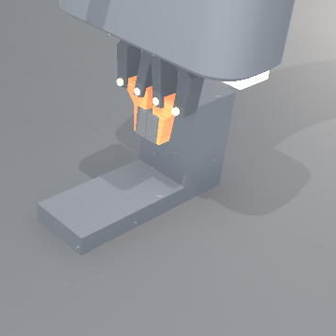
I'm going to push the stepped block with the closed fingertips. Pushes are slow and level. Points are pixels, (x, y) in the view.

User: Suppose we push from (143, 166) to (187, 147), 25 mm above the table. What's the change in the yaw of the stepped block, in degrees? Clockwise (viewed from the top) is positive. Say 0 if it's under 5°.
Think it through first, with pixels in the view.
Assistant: In the view, it goes mostly right.
The center of mass is at (163, 154).
The push's line passes through the center of mass.
Pushing right, through the center of mass, slides it with almost no turn.
Answer: 0
